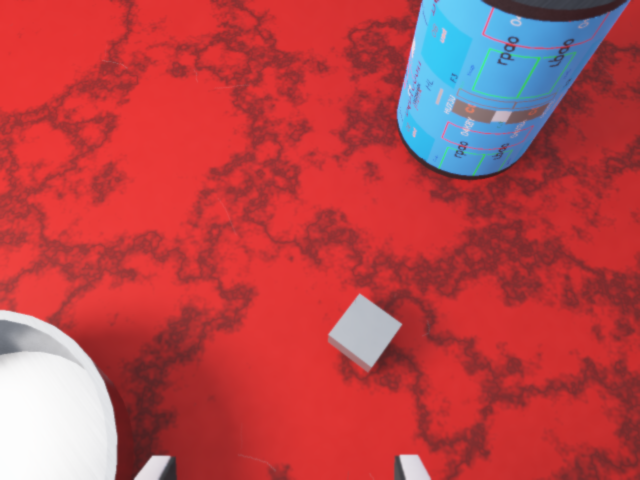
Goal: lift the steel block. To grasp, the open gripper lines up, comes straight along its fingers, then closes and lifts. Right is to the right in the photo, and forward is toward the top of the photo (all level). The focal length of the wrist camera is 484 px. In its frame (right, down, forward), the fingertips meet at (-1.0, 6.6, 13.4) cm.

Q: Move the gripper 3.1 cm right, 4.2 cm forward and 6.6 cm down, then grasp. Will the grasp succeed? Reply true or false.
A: false

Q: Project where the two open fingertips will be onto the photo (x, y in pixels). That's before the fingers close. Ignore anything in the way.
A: (300, 359) and (438, 358)

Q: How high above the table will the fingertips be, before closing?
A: 1.1 cm

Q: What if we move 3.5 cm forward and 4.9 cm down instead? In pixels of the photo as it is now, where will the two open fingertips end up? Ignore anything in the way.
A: (220, 371) and (371, 371)

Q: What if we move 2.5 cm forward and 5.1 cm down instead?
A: (220, 397) and (372, 397)
